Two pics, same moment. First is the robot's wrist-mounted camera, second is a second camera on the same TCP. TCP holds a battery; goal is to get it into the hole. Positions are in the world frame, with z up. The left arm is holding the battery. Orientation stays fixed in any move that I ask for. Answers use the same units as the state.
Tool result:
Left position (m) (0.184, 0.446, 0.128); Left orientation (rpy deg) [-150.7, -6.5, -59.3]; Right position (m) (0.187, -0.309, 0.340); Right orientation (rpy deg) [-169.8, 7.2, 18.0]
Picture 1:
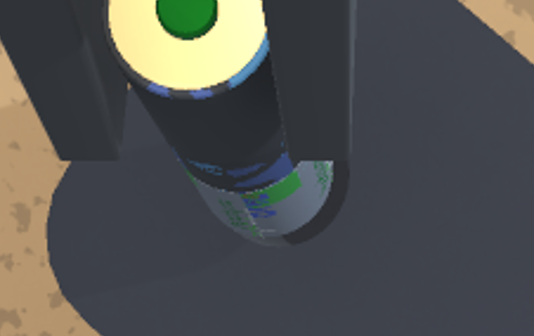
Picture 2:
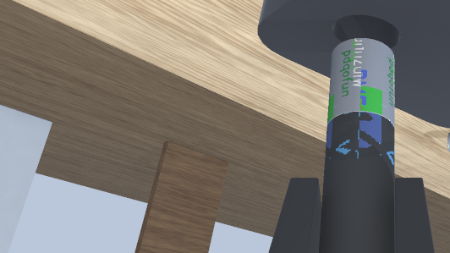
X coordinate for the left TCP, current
0.184 m
